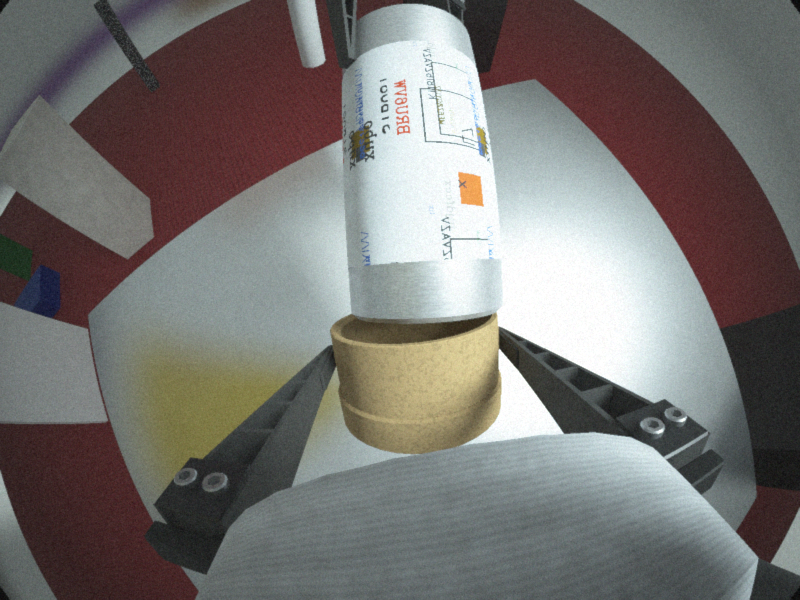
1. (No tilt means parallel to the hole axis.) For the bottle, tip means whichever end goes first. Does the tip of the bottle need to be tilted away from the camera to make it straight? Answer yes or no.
yes
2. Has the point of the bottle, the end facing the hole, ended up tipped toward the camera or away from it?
Toward the camera
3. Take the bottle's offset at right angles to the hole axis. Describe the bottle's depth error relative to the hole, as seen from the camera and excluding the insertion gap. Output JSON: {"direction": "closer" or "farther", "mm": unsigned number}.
{"direction": "closer", "mm": 6}
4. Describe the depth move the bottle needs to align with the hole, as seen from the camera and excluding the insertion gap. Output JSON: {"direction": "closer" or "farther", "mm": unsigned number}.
{"direction": "farther", "mm": 6}
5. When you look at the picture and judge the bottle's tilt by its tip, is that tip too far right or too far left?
The tip is too far left.
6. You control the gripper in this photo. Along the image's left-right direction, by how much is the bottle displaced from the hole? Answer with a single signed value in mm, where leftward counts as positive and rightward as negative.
-6 mm
